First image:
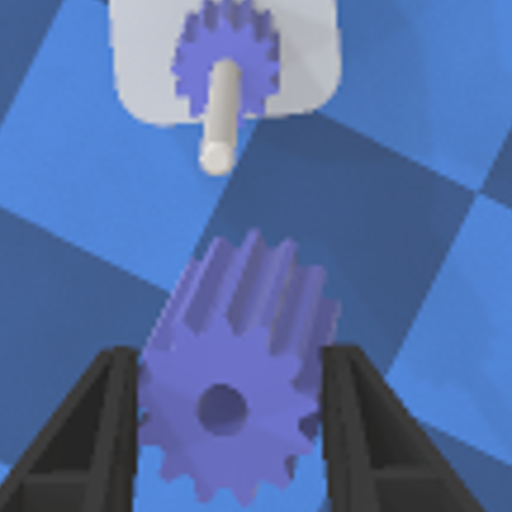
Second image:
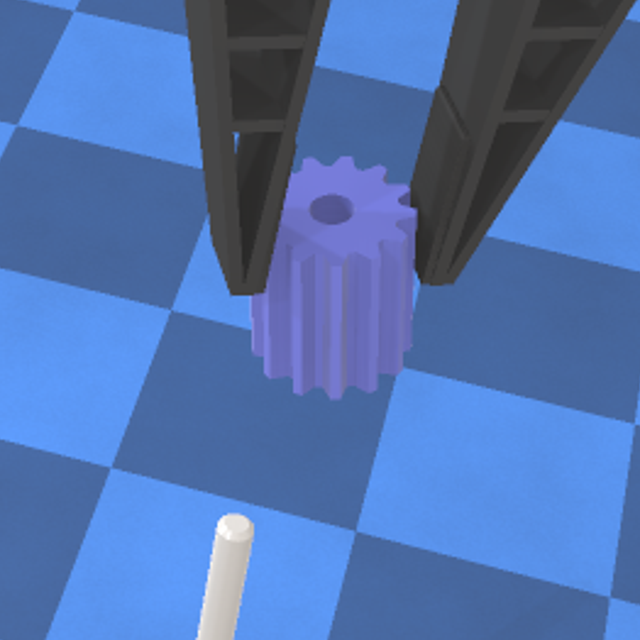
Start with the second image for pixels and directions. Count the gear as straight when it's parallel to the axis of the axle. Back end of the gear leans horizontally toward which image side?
Left

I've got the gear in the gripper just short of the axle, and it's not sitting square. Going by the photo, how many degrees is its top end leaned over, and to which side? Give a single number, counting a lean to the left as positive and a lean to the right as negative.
8°

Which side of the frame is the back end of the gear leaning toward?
Left

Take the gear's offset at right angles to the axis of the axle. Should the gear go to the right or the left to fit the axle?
It should go to the left.

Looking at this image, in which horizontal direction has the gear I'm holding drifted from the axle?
To the right.

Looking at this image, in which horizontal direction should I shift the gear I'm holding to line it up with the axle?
To the left.

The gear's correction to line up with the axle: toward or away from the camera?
Away

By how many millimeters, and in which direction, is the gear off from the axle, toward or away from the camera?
2.1 mm toward the camera

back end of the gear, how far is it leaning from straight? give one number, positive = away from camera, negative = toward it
-3°

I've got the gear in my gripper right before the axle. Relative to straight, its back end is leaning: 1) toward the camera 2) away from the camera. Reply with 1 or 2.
1

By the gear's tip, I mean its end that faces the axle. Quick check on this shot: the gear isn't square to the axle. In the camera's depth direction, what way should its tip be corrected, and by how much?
Toward the camera, 3°
